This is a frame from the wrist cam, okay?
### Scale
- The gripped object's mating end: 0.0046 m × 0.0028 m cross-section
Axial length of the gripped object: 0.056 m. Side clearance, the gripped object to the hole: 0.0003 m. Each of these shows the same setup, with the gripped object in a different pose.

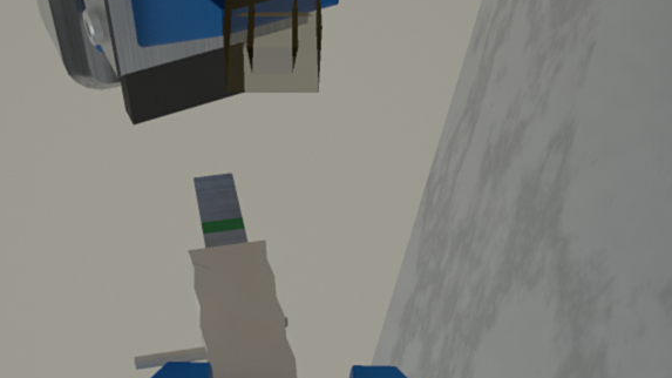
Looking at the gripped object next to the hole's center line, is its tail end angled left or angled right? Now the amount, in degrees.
right, 11°
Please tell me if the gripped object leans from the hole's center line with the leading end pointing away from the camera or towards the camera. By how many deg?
away, 4°
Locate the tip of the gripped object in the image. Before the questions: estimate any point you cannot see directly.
(213, 183)
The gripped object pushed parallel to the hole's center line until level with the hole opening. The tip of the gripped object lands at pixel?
(214, 173)
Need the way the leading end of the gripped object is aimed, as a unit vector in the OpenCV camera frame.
[-0.15, -0.72, 0.68]

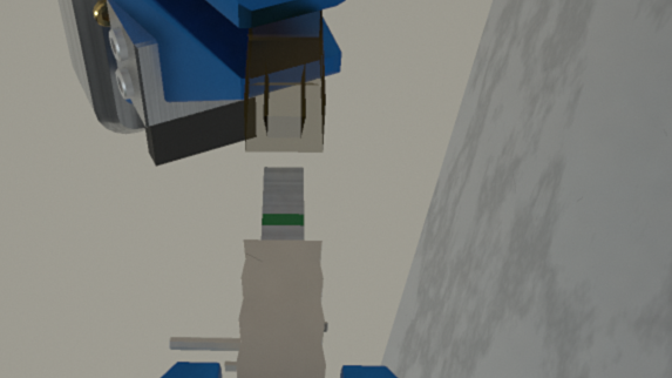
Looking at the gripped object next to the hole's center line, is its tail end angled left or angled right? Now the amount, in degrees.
0°
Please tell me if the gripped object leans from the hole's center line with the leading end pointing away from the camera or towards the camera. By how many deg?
0°
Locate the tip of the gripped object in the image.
(283, 175)
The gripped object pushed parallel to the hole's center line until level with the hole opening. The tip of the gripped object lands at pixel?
(284, 127)
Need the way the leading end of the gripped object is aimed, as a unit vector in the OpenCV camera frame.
[0.04, -0.75, 0.66]

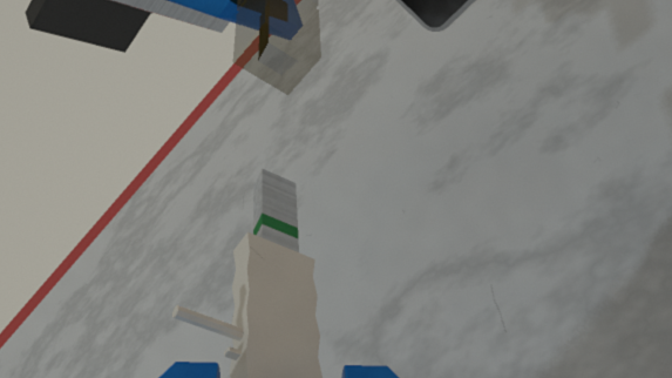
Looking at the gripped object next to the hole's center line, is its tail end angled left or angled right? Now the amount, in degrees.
right, 1°
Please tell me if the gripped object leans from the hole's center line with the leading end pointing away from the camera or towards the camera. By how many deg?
away, 2°
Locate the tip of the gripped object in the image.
(273, 183)
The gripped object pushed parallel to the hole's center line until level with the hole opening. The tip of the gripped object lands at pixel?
(275, 47)
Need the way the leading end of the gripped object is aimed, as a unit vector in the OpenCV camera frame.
[0.02, -0.73, 0.69]

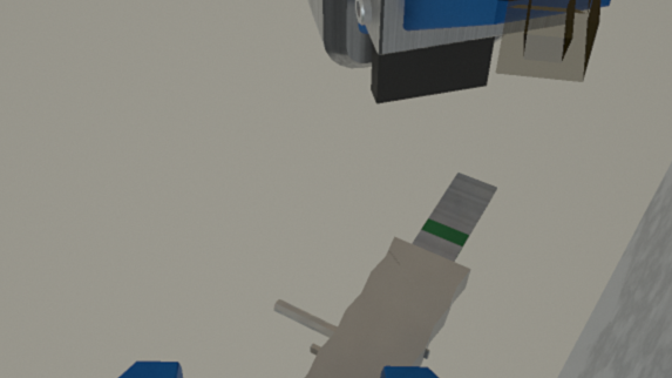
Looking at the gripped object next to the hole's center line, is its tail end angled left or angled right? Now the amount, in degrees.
left, 16°
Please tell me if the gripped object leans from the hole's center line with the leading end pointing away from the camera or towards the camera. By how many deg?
towards, 1°
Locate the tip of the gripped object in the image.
(475, 188)
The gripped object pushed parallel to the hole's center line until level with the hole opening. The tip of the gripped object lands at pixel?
(492, 91)
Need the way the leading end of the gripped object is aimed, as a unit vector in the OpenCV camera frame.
[0.54, -0.69, 0.49]

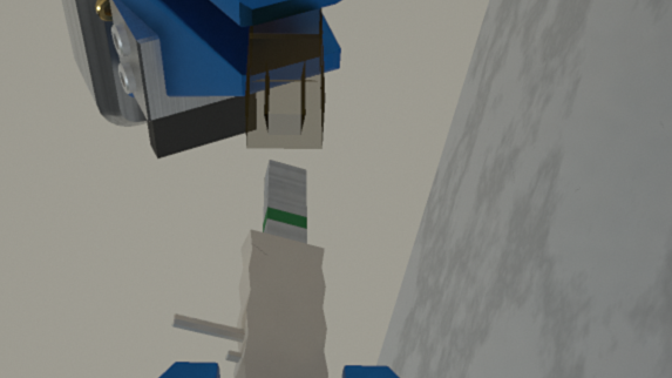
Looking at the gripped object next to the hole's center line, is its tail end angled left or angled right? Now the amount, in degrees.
0°
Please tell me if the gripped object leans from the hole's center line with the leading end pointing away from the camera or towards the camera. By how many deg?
0°
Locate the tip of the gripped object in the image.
(283, 172)
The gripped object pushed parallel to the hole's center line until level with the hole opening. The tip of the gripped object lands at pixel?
(284, 113)
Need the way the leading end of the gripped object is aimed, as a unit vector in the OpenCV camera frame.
[0.04, -0.76, 0.65]

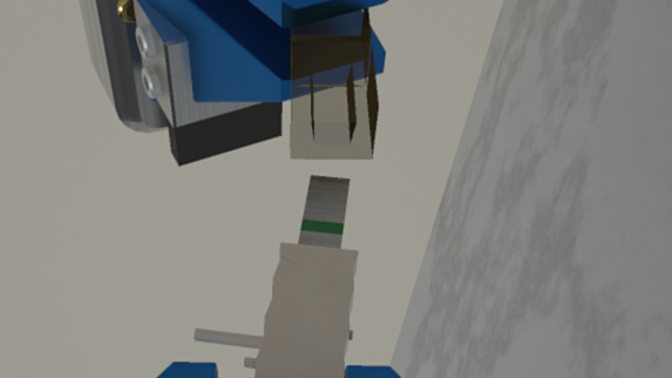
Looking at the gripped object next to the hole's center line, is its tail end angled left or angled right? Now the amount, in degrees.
left, 7°
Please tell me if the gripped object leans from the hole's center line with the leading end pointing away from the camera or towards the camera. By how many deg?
away, 4°
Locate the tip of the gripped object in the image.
(329, 185)
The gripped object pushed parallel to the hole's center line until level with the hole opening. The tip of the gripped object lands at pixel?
(328, 159)
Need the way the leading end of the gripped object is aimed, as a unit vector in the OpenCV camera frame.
[0.18, -0.72, 0.68]

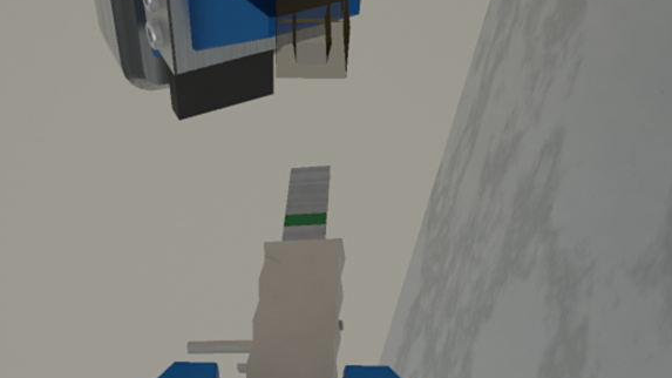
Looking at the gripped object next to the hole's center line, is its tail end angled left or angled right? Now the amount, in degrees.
left, 5°
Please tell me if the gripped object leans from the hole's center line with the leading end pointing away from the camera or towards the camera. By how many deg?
0°
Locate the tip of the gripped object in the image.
(312, 175)
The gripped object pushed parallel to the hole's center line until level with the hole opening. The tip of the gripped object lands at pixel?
(309, 53)
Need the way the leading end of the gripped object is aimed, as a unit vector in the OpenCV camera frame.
[0.13, -0.75, 0.65]

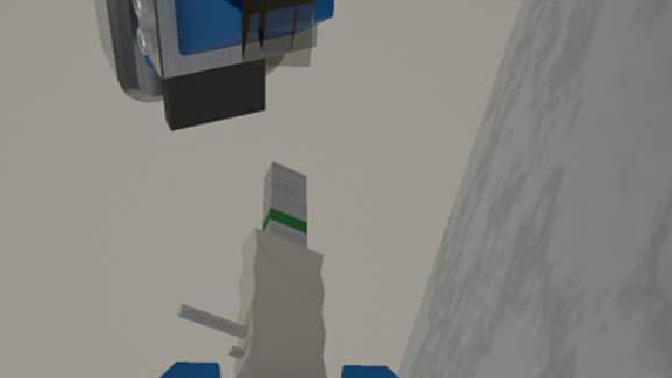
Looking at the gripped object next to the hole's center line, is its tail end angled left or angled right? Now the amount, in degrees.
right, 3°
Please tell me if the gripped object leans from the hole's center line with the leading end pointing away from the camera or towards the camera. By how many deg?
towards, 4°
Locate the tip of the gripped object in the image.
(283, 175)
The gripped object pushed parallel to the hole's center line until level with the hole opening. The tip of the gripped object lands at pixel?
(295, 48)
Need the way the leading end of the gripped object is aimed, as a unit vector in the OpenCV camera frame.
[0.04, -0.75, 0.66]
